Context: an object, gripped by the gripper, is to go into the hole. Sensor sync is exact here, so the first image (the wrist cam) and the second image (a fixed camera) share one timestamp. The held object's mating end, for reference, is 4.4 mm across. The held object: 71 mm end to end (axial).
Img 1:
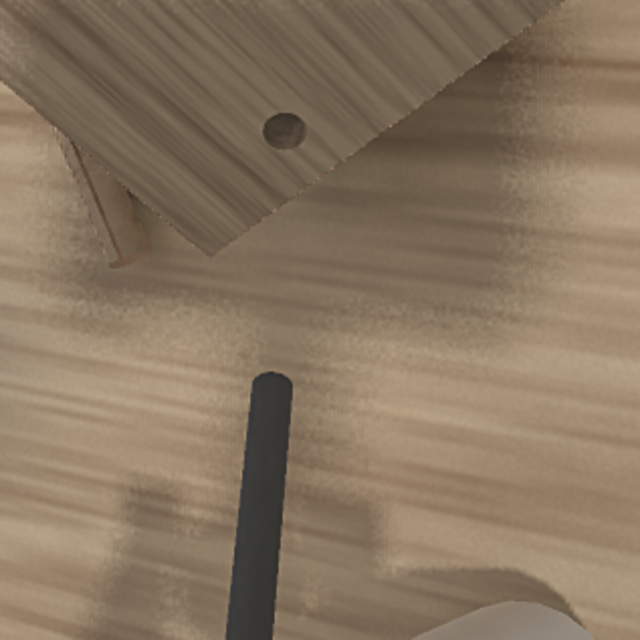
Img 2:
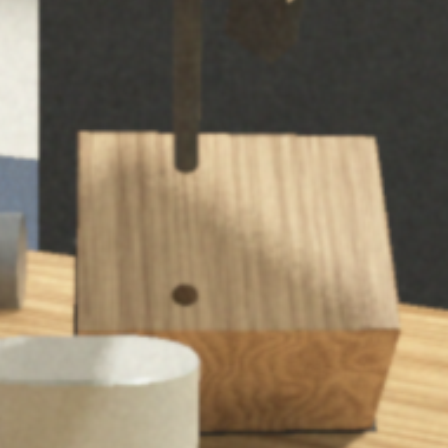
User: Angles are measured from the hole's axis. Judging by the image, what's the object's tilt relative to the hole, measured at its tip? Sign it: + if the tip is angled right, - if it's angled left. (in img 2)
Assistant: 2.8°
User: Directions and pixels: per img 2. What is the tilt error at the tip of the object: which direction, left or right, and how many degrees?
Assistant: Right, 2.8°
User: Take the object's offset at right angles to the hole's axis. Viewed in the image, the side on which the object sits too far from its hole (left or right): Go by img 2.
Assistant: Left
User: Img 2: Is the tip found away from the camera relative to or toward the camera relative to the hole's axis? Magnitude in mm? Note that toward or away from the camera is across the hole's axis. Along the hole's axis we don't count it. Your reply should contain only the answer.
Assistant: toward, 1.8 mm
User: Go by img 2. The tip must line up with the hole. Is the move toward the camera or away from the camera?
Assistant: away
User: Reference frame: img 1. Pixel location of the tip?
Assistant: [272, 386]
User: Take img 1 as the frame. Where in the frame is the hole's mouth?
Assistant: [284, 131]
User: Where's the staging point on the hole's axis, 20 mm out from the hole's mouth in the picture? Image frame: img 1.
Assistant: [281, 233]
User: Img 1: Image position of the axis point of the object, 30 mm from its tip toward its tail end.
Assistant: [251, 612]
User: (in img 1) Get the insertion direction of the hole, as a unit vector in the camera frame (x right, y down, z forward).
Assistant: [0.07, -0.75, 0.66]
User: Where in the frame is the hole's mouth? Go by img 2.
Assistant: [185, 295]
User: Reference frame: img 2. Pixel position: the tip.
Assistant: [186, 164]
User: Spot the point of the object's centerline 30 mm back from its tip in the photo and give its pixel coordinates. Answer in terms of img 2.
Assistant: [187, 42]
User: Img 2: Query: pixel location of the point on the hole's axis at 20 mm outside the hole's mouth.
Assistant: [190, 234]
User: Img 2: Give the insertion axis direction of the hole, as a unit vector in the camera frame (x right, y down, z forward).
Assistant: [-0.14, 0.60, 0.79]
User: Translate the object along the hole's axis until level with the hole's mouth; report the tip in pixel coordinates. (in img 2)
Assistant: [174, 301]
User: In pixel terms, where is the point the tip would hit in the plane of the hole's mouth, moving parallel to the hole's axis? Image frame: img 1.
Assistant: [280, 149]
